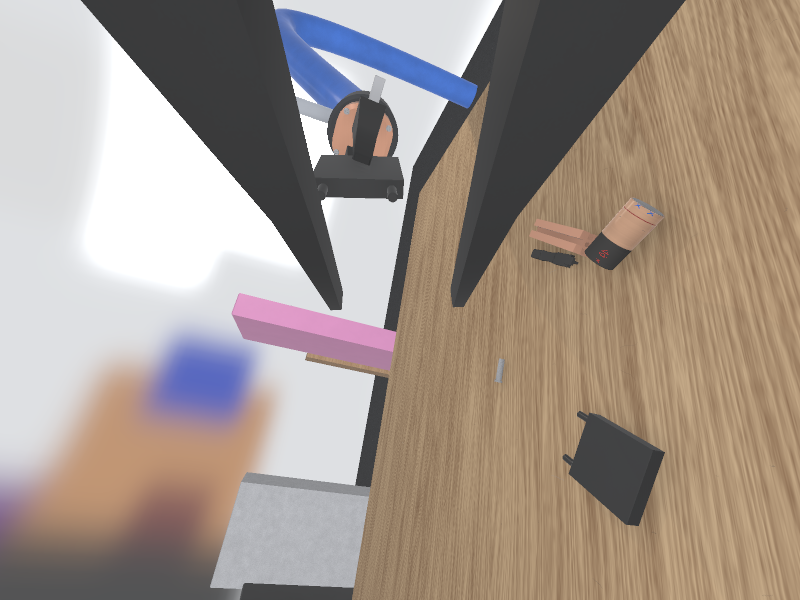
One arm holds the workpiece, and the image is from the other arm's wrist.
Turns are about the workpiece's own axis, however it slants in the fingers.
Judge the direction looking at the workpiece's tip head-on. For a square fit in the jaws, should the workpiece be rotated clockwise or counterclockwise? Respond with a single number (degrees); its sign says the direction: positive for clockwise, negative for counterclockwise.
18
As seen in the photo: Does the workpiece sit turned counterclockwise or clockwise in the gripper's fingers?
counterclockwise
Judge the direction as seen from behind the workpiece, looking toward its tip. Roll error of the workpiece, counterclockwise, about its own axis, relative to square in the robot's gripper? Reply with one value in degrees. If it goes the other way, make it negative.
-18
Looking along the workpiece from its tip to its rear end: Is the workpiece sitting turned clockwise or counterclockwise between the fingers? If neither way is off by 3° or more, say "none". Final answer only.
counterclockwise
